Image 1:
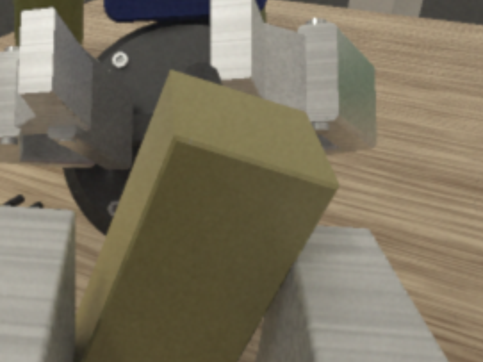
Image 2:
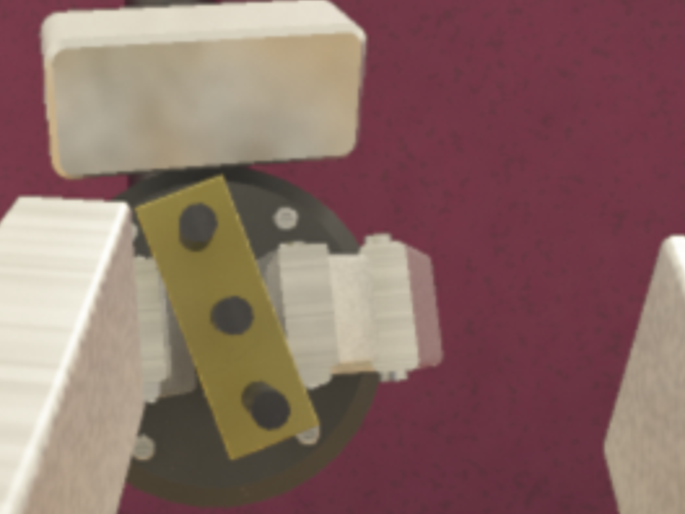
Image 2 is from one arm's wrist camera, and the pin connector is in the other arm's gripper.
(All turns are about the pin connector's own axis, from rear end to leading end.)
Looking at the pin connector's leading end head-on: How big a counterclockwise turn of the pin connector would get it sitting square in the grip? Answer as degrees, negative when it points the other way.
-16
